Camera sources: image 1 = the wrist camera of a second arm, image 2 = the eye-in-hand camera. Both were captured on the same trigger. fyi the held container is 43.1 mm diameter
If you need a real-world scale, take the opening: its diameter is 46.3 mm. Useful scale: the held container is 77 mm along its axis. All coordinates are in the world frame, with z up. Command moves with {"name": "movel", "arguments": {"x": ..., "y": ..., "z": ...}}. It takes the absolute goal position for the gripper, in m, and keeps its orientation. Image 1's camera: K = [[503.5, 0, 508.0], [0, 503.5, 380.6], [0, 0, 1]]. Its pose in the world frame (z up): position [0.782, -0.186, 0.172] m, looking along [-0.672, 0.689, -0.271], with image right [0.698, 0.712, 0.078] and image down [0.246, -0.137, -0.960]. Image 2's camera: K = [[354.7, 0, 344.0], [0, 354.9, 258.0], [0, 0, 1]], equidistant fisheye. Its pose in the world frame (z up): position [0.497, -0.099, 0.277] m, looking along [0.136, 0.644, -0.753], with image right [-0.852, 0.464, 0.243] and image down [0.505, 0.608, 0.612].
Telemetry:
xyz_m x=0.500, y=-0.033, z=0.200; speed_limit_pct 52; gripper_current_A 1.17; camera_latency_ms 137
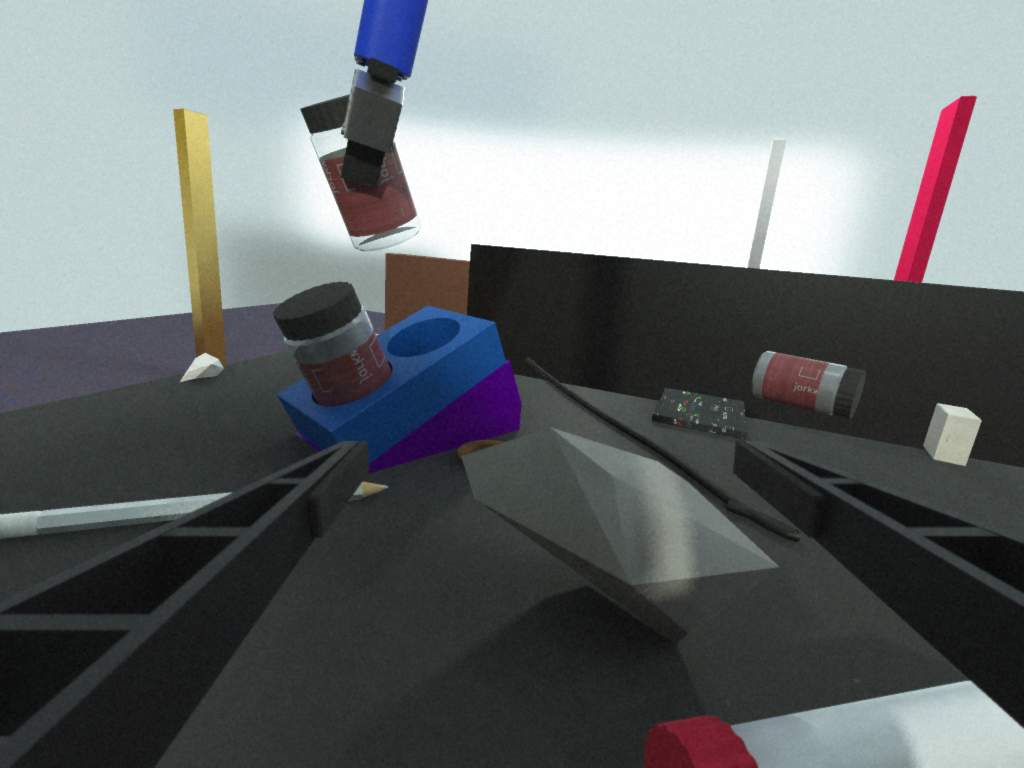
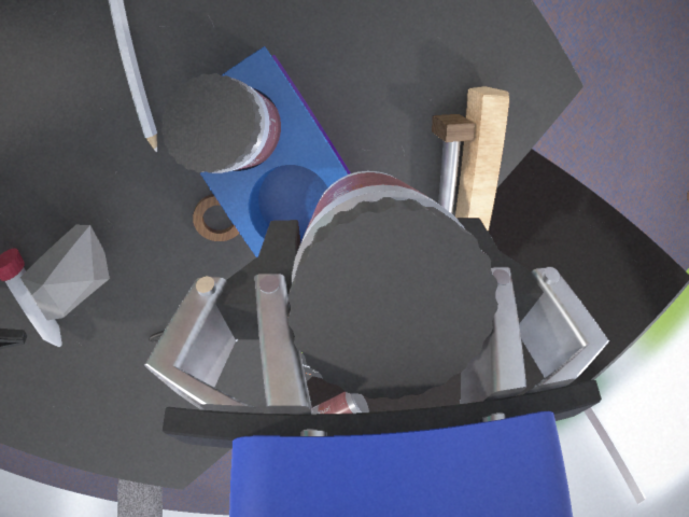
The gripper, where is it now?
x=0.500, y=-0.033, z=0.200
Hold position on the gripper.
{"name": "movel", "arguments": {"x": 0.500, "y": -0.033, "z": 0.200}}
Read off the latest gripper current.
1.17 A
